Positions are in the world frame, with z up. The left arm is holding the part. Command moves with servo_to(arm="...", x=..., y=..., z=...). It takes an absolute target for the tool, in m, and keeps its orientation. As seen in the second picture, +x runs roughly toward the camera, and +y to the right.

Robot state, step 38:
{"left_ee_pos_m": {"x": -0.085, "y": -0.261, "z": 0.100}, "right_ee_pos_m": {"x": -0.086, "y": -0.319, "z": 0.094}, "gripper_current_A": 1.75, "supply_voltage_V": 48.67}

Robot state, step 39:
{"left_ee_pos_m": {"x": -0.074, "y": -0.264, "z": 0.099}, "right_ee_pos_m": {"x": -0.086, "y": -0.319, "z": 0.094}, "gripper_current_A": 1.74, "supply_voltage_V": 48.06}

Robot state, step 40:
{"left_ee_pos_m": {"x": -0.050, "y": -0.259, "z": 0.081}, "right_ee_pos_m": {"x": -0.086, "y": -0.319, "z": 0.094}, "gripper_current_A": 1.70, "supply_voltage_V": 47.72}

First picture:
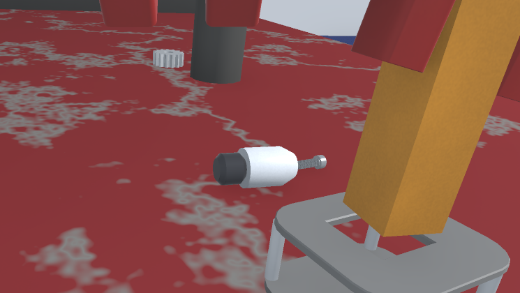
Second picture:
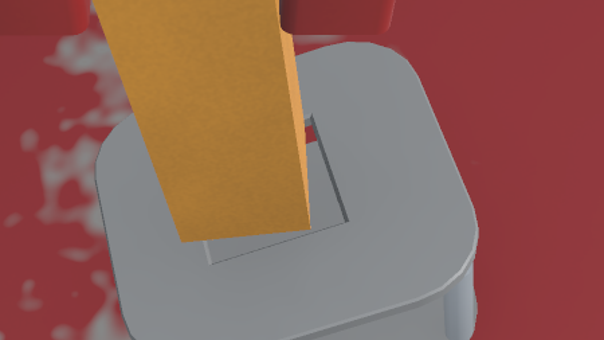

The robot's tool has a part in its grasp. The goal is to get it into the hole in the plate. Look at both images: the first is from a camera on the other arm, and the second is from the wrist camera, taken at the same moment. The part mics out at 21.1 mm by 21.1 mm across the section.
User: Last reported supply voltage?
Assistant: 47.72 V
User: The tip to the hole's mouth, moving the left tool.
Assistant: servo_to(arm="left", x=-0.054, y=-0.257, z=0.073)
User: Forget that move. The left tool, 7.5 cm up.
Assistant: servo_to(arm="left", x=-0.050, y=-0.259, z=0.156)
